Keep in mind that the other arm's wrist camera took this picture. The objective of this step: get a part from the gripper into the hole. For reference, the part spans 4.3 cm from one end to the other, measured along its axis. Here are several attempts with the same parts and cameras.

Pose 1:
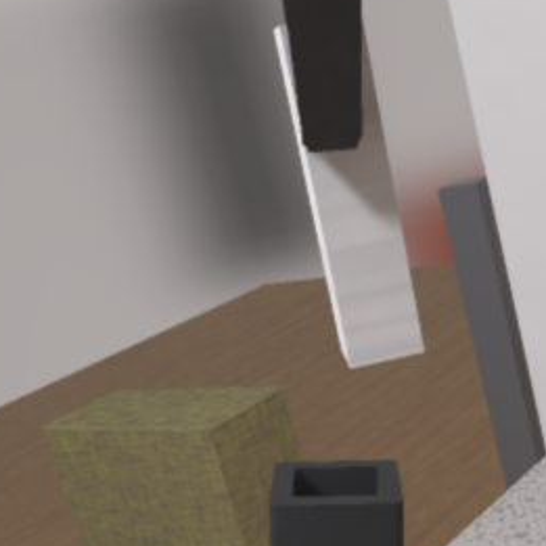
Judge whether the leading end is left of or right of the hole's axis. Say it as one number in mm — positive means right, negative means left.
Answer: 6.3

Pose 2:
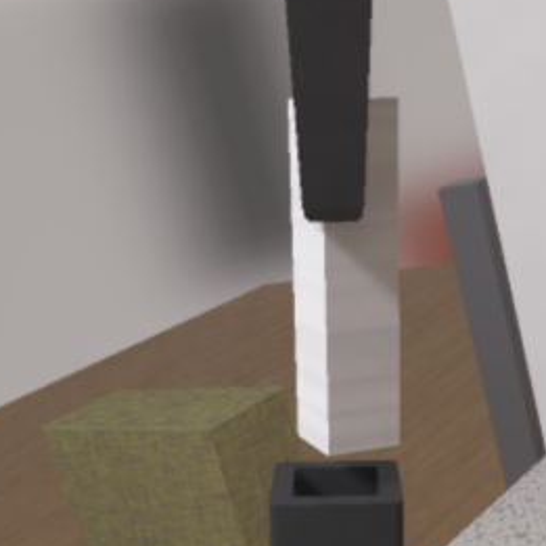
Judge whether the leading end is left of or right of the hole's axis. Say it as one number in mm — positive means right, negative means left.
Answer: 1.7

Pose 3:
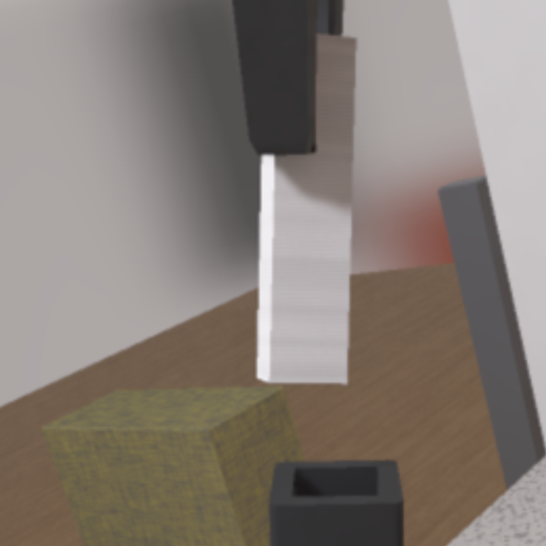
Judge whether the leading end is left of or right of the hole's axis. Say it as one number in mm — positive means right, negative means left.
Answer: -4.3

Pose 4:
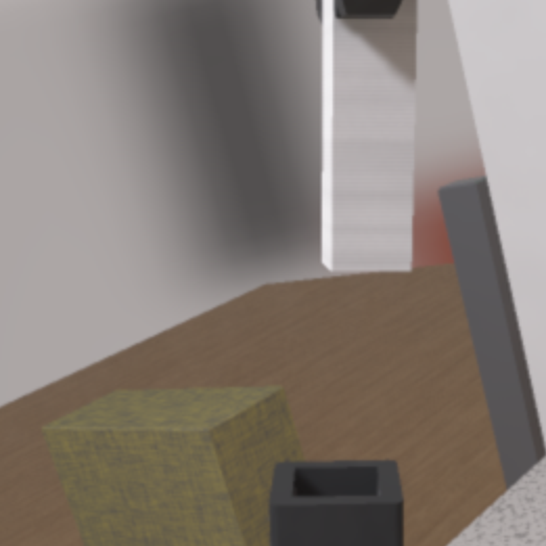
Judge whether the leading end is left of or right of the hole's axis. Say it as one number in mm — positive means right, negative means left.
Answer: 4.2
